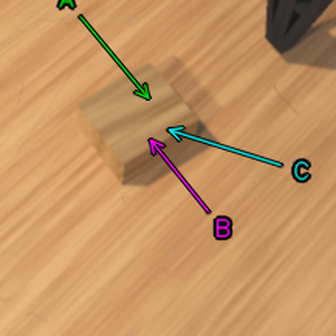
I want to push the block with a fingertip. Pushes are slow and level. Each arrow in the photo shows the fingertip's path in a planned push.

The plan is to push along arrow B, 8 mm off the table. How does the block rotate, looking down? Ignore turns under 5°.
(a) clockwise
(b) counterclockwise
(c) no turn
c
